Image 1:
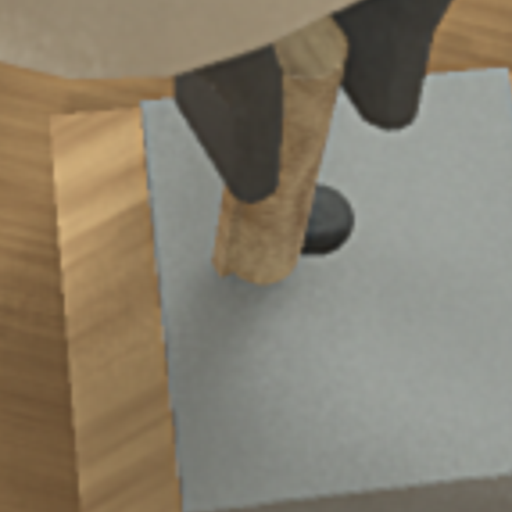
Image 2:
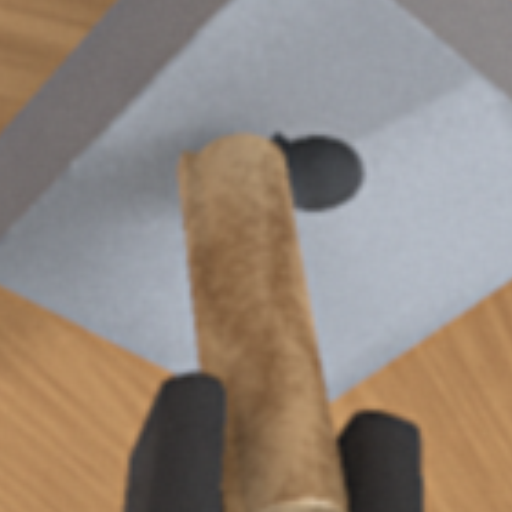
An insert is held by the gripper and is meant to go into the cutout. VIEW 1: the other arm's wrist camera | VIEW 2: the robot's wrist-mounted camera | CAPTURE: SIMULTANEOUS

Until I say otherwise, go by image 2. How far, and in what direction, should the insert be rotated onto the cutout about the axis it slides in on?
23 degrees clockwise
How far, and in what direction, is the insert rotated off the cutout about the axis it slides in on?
23 degrees counterclockwise
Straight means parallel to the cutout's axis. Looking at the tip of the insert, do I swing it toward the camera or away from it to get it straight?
Away
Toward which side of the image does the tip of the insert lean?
Left
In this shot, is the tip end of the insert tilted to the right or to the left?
It's tilted to the left.
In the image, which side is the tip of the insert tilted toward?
Left
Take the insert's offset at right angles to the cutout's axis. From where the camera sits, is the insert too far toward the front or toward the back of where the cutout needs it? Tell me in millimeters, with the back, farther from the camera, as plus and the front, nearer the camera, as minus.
-1.5 mm
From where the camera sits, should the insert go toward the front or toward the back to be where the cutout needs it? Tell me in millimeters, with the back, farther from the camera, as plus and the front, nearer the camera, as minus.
+1.5 mm
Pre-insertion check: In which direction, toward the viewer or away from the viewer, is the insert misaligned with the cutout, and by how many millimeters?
Toward the viewer, 1.5 mm
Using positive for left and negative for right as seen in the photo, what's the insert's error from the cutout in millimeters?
+7.0 mm
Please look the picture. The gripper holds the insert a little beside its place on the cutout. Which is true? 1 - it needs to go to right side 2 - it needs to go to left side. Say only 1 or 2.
1
